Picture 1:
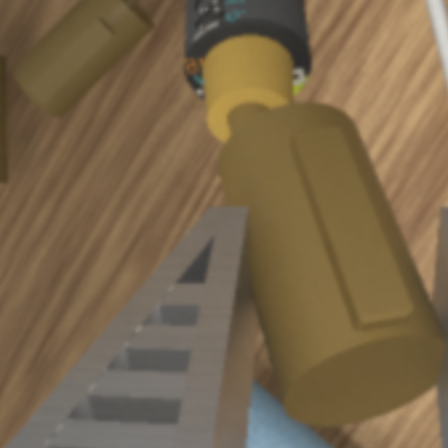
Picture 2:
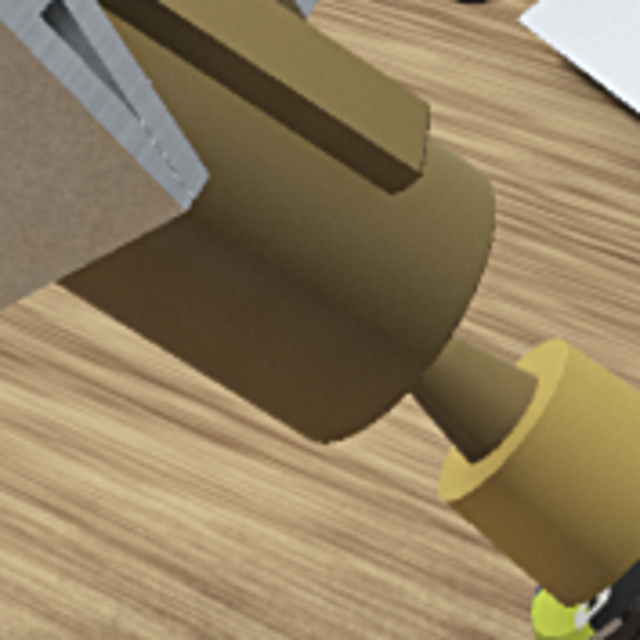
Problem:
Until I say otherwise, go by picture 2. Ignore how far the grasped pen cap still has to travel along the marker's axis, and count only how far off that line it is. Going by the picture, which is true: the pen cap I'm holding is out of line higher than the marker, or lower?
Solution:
higher
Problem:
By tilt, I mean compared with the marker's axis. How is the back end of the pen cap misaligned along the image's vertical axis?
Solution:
Tilted down
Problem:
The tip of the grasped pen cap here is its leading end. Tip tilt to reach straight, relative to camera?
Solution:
9° toward the camera.
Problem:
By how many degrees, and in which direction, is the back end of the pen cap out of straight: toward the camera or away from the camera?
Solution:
9°, toward the camera
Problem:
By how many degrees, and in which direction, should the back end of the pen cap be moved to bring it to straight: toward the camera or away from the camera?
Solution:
9°, away from the camera
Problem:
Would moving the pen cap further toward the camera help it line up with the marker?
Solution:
No
